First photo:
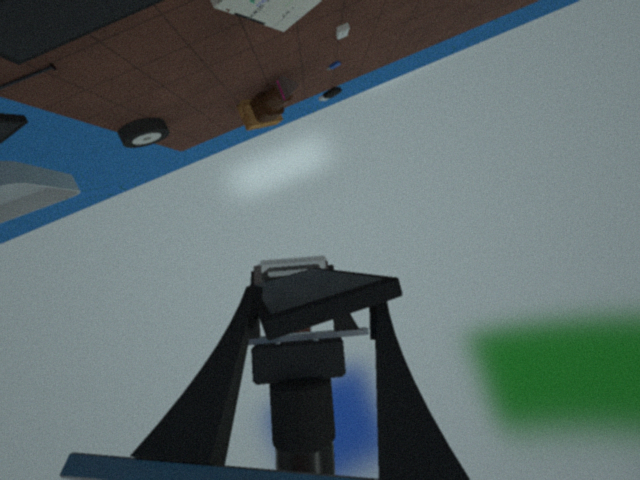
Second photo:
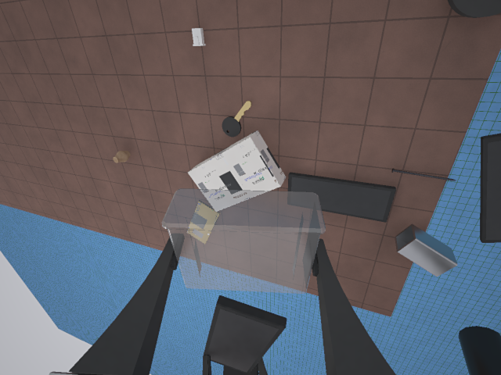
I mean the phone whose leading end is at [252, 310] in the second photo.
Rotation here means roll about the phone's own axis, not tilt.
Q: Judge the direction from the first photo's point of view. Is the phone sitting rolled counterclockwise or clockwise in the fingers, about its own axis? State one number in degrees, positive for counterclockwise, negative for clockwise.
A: 18

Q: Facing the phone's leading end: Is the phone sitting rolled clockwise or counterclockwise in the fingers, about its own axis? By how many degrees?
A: clockwise, 18 degrees

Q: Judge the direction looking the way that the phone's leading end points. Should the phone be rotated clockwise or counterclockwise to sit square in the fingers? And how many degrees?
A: clockwise, 18 degrees
